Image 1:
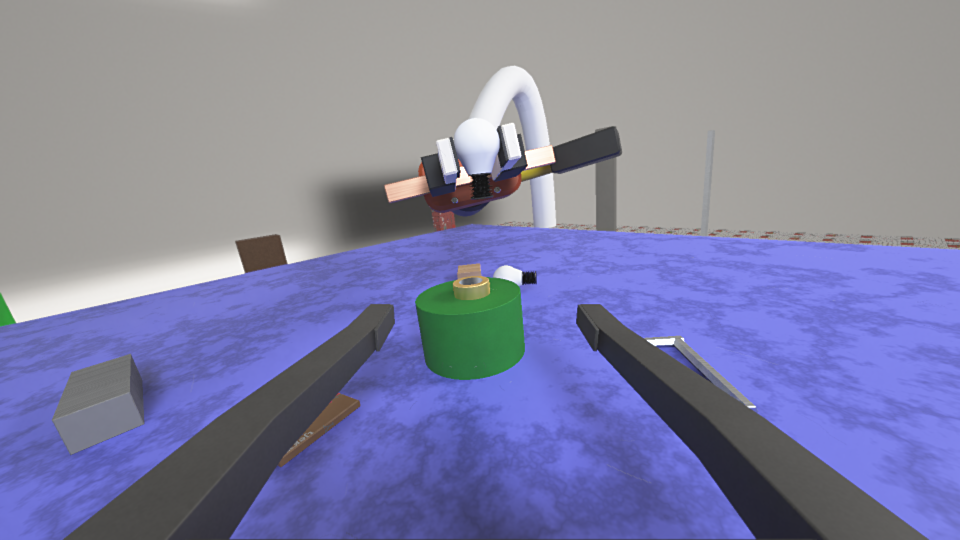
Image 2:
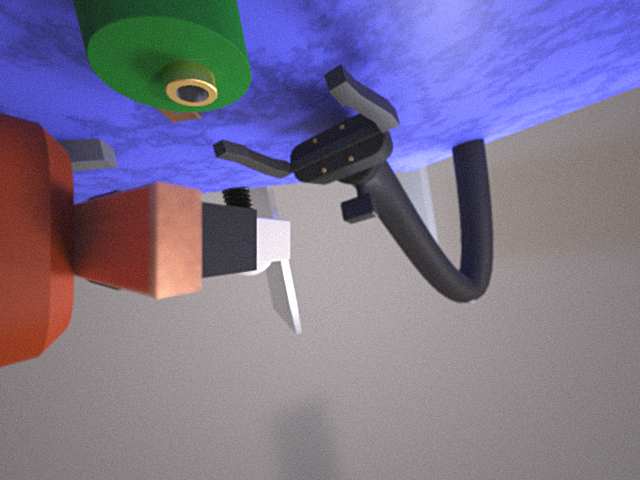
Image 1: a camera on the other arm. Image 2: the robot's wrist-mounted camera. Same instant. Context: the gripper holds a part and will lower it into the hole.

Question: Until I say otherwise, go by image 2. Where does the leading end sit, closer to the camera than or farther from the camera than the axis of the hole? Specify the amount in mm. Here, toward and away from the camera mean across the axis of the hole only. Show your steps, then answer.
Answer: Image 2: leading end at (235, 189), hole at (192, 94)
Image 1: leading end at (482, 198), hole at (470, 281)
Let g be the gap along the axis, d the offset away from image 2's camera, and s the offset to the right in image 2
s ≈ 10.3 mm
In image 2 it looks 40.2 mm out along the axis: 0.87 g + 0.49 d - 0.02 s = 40.2
In image 1 it looks 12.3 mm across the axis (right is positive): -0.75 d + 0.66 s = 12.3
Solving: g = 50.6 mm, d = -7.3 mm
Final answer: 7.3 mm closer

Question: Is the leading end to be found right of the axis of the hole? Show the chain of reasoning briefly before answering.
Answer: Leading end at (235, 189), hole at (192, 94)
Gap along the axis ≈ 50.5 mm
Pushed straight in, it lands at (213, 85)
Its miss has a component of 22.8 px right
Scale that way ≈ 2.22 px/mm
Offset = 22.8 / 2.22 = 10.3 mm
Final answer: Yes
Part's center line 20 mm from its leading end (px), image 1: (478, 162)
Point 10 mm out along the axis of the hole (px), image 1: (468, 265)
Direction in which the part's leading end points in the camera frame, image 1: [0.11, 0.96, 0.27]
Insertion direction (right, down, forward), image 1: [0.11, 0.96, 0.27]
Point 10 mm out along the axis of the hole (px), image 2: (197, 114)
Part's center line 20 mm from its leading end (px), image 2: (244, 229)
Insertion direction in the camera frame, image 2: [-0.19, -0.98, -0.07]
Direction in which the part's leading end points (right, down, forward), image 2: [-0.19, -0.98, -0.07]
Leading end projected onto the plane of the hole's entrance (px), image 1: (490, 280)

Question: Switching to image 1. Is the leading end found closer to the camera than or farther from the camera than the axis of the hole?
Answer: Closer
